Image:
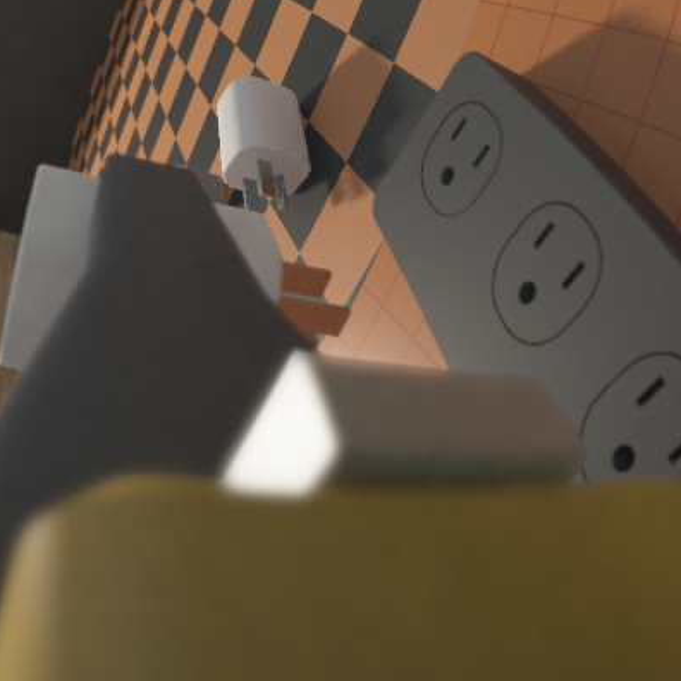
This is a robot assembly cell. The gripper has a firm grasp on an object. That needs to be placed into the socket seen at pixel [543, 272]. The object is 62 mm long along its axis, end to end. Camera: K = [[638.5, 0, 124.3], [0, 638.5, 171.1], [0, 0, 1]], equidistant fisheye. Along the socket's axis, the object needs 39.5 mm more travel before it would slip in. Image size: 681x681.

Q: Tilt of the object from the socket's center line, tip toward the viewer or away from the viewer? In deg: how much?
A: toward, 6°
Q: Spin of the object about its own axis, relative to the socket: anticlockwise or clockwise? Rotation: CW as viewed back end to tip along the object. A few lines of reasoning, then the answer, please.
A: Across its tip, its midline runs from (309, 353) to (341, 290)
Matched to the socket, that would run from (308, 348) to (343, 294)
So it's rolled about 9° anticlockwise
Final answer: anticlockwise
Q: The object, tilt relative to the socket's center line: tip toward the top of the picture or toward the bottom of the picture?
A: up
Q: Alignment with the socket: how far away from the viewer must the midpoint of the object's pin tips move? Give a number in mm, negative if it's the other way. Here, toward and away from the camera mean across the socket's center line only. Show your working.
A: Tip at (325, 322), socket at (543, 272)
Gap along the axis ≈ 39.5 mm
Pushed straight in, it lands at (458, 346)
Its miss has a component of 66.9 px away from the viewer
Scale that way ≈ 3.2 px/mm
Offset = 66.9 / 3.2 = 20.9 mm
Final answer: -20.9
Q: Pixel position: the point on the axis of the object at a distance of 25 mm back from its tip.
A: (210, 303)
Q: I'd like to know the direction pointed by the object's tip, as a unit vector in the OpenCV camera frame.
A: [0.97, 0.22, 0.12]
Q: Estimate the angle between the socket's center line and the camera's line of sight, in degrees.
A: 38°
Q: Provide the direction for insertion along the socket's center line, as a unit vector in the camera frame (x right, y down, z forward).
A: [0.94, 0.26, 0.23]
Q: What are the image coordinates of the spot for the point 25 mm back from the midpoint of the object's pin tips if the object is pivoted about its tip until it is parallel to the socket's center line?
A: (216, 301)
